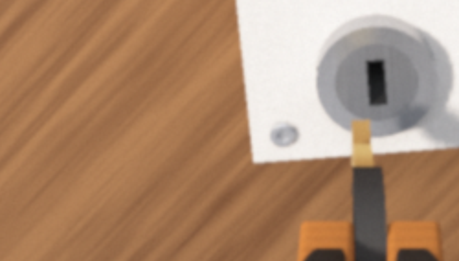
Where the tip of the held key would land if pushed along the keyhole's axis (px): (359, 98)

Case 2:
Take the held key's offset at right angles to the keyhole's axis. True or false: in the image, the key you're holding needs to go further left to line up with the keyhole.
False

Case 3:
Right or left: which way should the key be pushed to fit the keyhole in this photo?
It should be pushed to the right.

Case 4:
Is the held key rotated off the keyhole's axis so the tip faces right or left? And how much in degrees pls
Left, 1°
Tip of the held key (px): (360, 132)
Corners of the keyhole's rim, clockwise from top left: (365, 60), (384, 59), (387, 104), (369, 105)
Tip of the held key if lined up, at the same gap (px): (378, 115)
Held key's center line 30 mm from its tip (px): (367, 227)

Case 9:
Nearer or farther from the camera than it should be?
farther
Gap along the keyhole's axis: 11.2 mm

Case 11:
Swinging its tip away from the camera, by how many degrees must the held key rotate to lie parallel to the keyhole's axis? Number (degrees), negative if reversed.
-5

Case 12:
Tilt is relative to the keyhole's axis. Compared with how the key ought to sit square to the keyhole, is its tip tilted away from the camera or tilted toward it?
Away from the camera
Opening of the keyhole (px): (376, 82)
